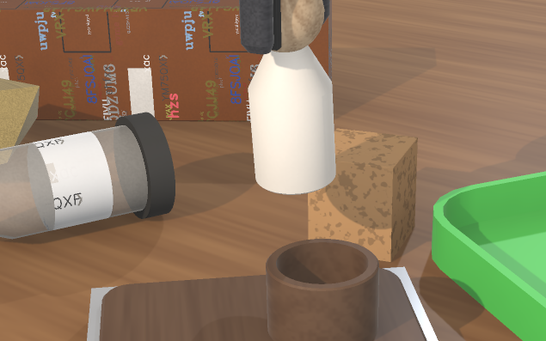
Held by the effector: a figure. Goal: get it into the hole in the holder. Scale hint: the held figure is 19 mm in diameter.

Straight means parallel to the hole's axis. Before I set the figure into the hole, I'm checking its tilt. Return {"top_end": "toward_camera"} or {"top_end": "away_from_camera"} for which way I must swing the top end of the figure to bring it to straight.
{"top_end": "away_from_camera"}
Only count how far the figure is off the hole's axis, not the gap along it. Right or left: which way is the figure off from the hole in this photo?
It's off to the left.
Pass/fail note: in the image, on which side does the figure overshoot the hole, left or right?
Left
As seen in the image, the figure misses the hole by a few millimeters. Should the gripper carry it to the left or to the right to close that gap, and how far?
To the right, 6 mm
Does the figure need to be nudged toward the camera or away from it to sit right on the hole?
Toward it
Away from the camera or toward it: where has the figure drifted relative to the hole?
Away from it
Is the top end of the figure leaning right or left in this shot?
Left.
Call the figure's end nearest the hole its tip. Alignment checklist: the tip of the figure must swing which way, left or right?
left
